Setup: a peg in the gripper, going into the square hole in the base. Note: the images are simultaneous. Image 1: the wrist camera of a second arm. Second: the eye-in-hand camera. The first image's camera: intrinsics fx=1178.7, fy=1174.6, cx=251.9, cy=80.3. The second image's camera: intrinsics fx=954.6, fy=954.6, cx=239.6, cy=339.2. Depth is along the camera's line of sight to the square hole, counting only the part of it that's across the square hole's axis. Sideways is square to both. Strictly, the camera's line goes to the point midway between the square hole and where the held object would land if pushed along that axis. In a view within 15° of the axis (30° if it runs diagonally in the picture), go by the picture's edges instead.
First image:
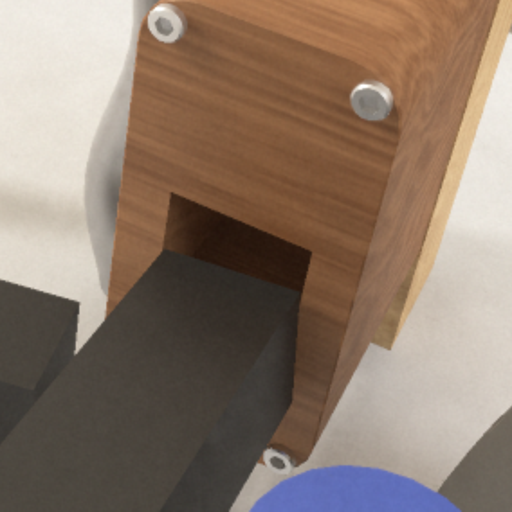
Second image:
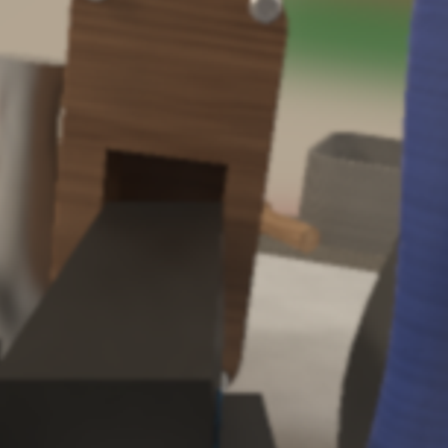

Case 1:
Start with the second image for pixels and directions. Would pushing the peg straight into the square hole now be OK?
No. Roll the peg 7.5° clockwise, as seen from its tail end. Shift the peg 1.1 mm left and 9.5 mm up in the image. Then guide it straight in.
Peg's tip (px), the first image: (229, 326)
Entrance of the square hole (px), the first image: (229, 278)
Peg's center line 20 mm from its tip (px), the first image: (178, 399)
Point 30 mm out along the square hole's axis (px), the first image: (148, 388)
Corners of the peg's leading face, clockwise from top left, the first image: (164, 248), (300, 292), (292, 402), (164, 356)
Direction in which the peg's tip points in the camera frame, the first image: [0.41, -0.45, 0.79]
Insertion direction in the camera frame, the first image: [0.41, -0.45, 0.79]
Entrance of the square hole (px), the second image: (161, 216)
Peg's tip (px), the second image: (166, 259)
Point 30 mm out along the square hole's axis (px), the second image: (149, 248)
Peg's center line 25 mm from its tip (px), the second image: (157, 290)
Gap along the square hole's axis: 1.8 mm
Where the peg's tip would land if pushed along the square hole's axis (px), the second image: (166, 257)
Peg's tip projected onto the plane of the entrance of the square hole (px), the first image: (233, 320)
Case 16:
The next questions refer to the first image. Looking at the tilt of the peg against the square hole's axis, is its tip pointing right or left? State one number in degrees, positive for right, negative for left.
0.0
